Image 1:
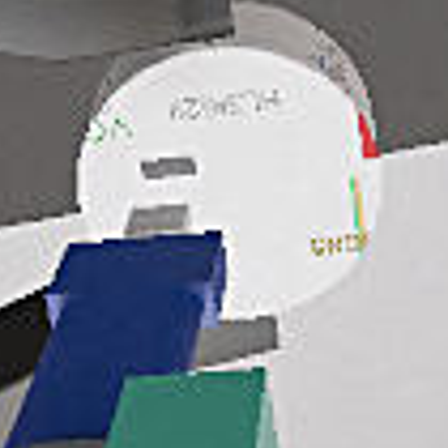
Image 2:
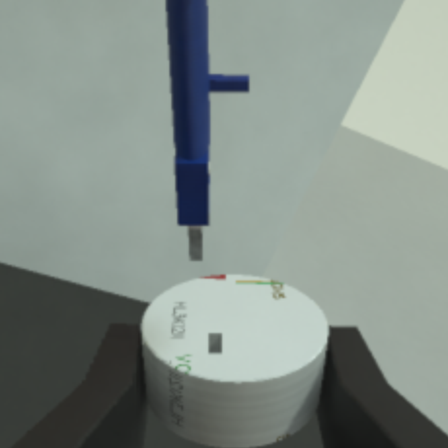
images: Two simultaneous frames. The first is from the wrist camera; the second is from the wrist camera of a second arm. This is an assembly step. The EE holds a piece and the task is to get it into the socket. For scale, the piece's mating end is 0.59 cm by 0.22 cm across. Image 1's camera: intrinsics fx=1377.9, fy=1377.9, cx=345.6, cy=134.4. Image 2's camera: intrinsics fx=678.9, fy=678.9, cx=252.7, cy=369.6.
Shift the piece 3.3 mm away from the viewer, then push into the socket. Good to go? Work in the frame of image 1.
No. Swing the piece's back end 5 degrees to the right, pivoting on its tip. Then make that move, and guide it straight in.
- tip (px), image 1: [162, 214]
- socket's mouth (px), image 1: [168, 167]
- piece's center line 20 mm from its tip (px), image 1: [130, 316]
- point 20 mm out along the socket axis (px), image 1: [156, 252]
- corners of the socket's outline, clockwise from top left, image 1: [139, 161], [194, 154], [197, 174], [143, 180]
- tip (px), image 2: [196, 251]
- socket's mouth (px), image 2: [215, 342]
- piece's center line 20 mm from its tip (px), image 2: [192, 133]
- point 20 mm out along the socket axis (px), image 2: [216, 243]
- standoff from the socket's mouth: 18.1 mm
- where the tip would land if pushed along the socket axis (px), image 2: [197, 339]
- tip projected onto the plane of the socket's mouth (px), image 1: [172, 141]
